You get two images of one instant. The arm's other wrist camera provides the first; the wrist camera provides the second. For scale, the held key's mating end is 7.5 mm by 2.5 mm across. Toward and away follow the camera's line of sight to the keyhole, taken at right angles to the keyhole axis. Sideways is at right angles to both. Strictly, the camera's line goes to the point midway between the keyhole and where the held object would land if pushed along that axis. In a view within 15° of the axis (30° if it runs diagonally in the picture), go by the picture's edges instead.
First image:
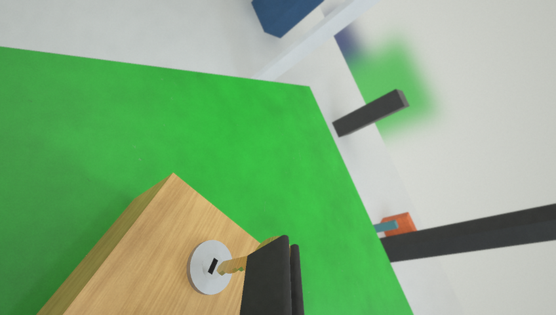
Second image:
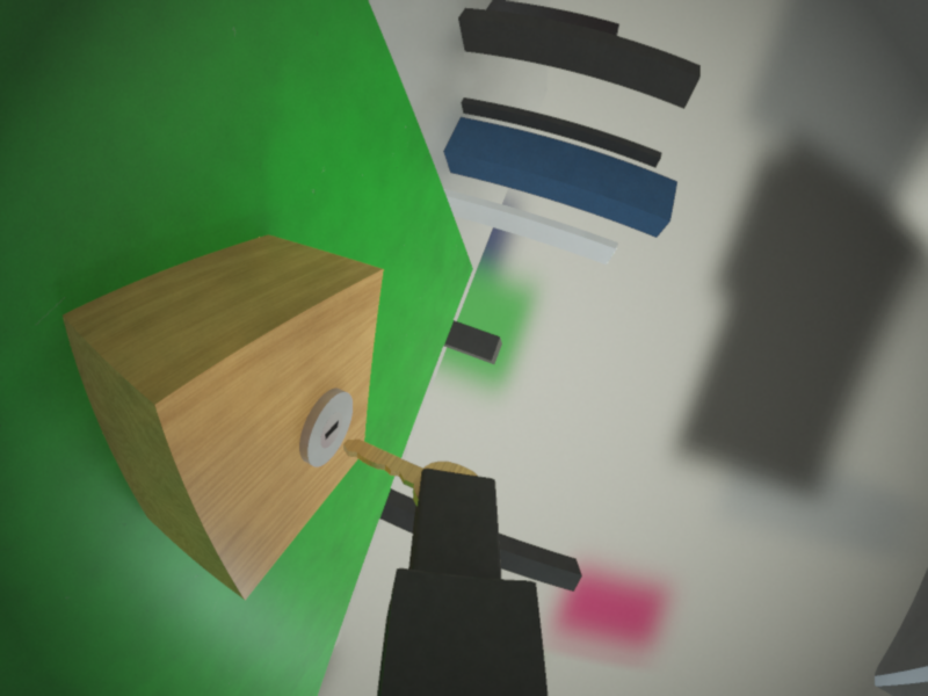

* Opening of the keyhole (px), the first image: (213, 266)
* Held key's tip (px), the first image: (219, 269)
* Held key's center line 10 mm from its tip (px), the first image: (230, 267)
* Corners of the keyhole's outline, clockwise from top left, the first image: (214, 257), (218, 260), (211, 274), (207, 271)
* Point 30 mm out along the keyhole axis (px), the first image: (249, 258)
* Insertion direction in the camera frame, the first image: [-0.73, 0.37, 0.57]
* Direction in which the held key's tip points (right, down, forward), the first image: [-0.73, 0.37, 0.57]
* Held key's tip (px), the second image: (345, 444)
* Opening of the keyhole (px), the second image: (331, 430)
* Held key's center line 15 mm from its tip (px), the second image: (385, 463)
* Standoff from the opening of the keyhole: 7.3 mm
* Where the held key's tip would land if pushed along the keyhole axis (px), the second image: (326, 435)
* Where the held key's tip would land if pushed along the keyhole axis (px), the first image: (210, 271)
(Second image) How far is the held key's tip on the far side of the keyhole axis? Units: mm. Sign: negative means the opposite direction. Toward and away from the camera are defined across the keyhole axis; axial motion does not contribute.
-1.7
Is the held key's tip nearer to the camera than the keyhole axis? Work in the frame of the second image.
Yes
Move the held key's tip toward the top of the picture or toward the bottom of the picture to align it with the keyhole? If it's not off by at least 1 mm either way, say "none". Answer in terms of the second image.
Up
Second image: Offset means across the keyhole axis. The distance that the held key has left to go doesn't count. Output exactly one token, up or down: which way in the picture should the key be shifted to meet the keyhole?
up
